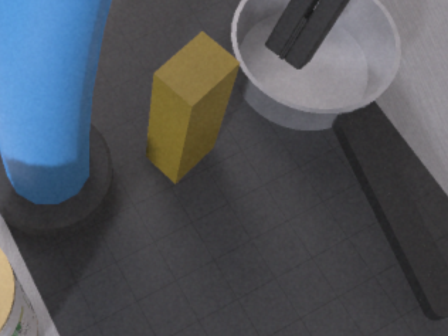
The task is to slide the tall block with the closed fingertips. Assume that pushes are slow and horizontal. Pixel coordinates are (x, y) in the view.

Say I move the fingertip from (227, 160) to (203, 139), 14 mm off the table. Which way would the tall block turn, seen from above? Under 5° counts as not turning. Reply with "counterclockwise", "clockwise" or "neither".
counterclockwise
